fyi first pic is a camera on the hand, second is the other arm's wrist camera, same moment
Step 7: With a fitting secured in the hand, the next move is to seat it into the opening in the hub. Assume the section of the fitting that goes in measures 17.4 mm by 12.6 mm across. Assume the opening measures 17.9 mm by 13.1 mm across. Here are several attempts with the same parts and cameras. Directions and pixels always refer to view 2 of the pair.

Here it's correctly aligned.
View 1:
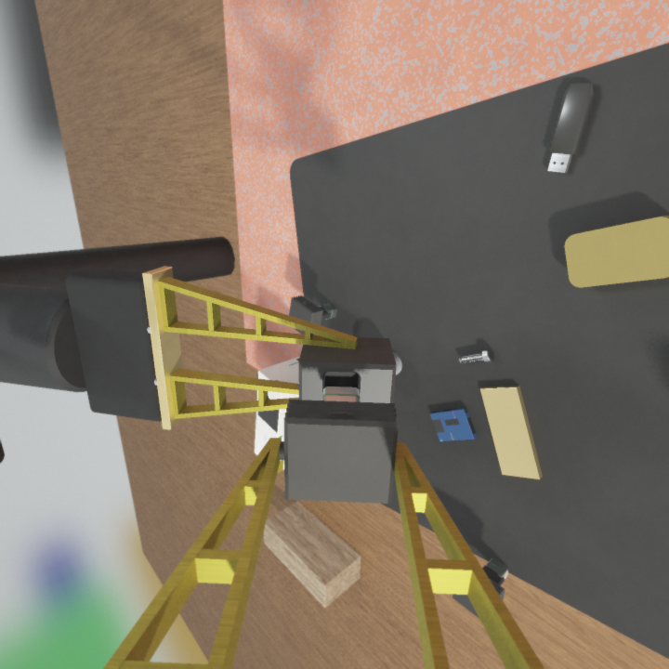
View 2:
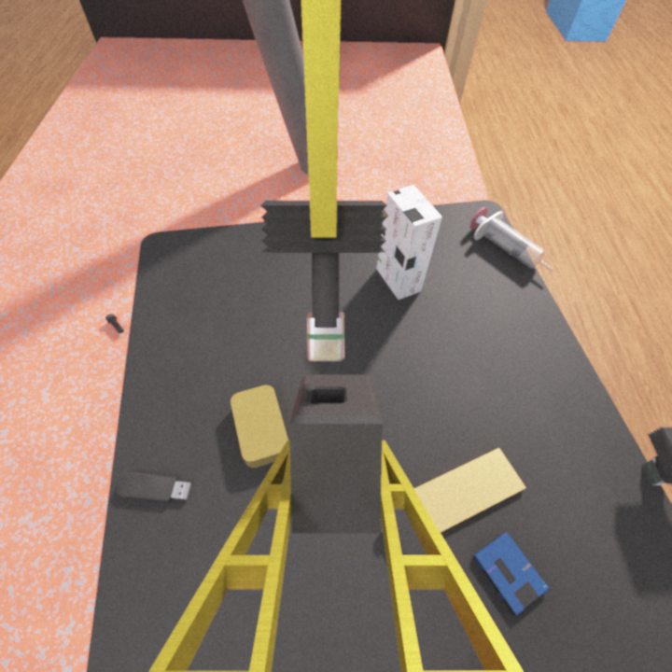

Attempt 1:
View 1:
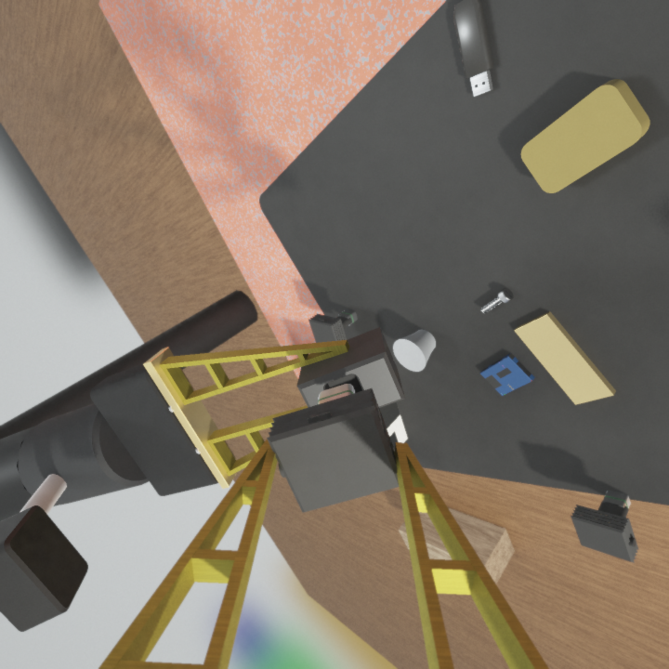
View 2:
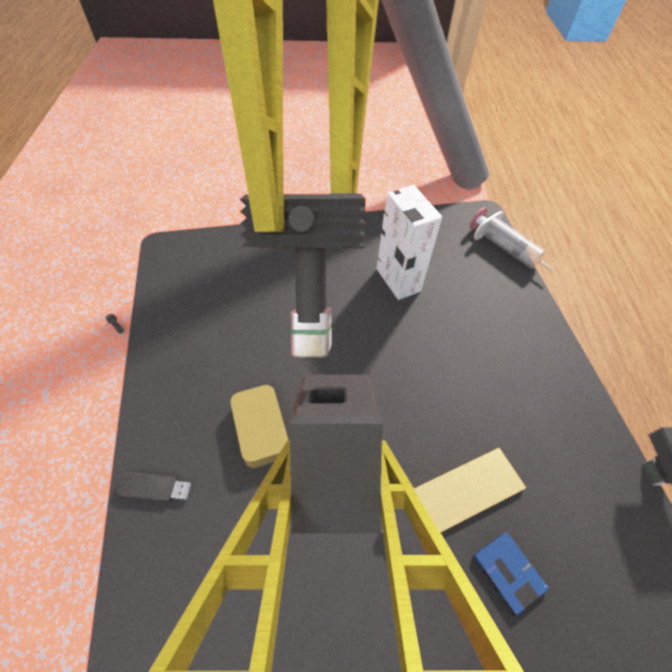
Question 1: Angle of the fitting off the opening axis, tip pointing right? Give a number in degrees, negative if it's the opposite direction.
0
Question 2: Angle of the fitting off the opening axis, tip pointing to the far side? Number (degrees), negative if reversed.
0
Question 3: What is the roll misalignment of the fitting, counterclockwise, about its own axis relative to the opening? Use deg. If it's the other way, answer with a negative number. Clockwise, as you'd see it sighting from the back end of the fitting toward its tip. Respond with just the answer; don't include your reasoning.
-4
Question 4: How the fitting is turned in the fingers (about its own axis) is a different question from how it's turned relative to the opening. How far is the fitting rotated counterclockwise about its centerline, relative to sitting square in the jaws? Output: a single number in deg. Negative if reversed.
21
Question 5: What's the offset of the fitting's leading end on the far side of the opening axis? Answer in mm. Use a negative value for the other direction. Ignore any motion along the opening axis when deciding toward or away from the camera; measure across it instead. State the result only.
0
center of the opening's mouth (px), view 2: (326, 394)

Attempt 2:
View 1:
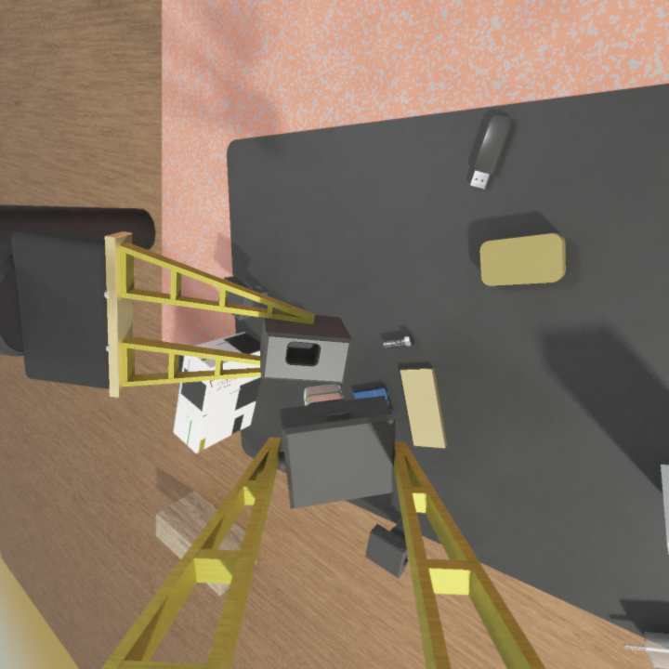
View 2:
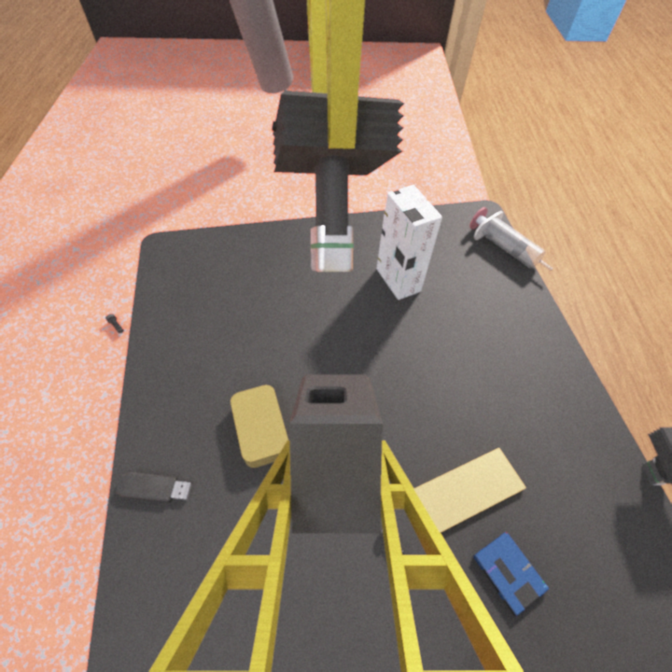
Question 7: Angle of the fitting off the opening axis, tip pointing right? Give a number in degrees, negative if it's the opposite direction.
0
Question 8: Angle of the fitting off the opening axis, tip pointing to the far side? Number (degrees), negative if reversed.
0
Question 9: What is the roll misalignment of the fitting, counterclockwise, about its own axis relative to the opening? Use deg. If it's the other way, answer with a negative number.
12
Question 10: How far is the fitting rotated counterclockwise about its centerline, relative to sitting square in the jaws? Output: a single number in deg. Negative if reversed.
4
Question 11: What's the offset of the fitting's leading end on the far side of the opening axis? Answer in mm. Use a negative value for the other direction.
5
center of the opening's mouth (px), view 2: (326, 394)

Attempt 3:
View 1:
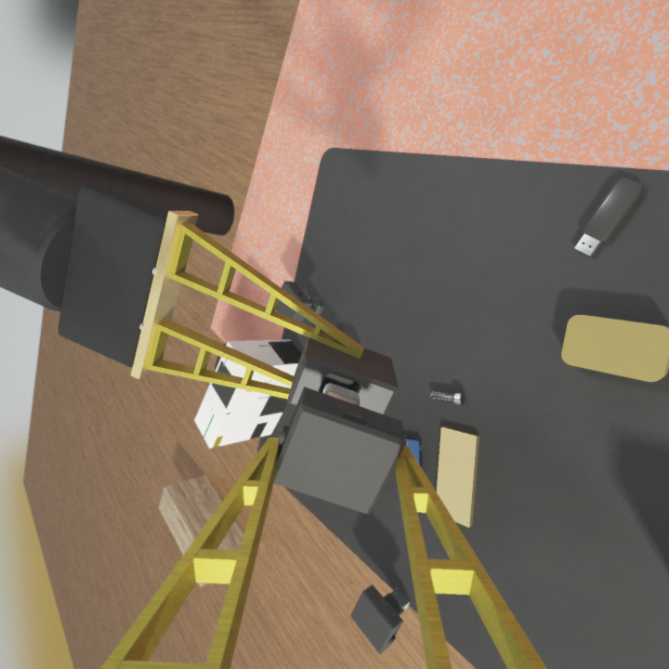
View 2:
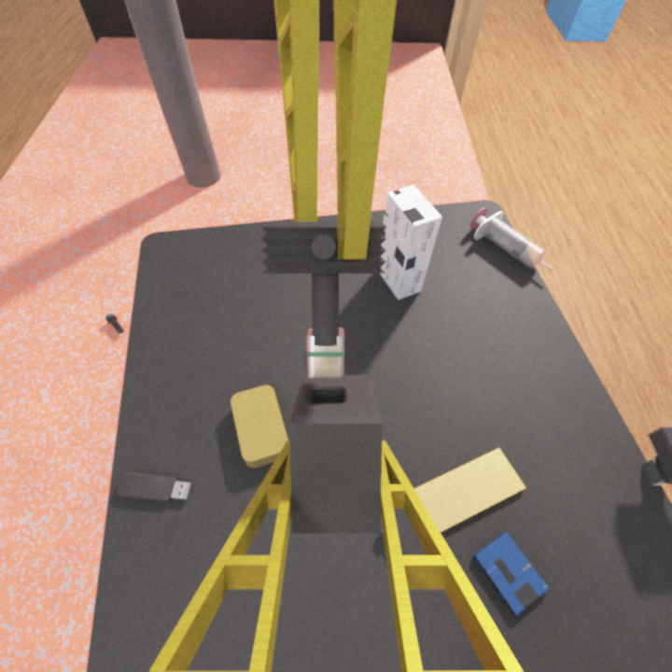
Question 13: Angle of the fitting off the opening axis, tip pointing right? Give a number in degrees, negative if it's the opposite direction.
0
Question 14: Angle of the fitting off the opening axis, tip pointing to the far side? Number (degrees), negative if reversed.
0
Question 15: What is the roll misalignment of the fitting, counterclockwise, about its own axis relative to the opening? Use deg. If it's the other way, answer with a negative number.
0
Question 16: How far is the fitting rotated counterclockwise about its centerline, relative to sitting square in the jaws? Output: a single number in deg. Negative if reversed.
-19
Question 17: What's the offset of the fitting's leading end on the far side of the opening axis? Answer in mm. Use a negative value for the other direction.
0
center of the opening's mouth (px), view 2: (326, 394)
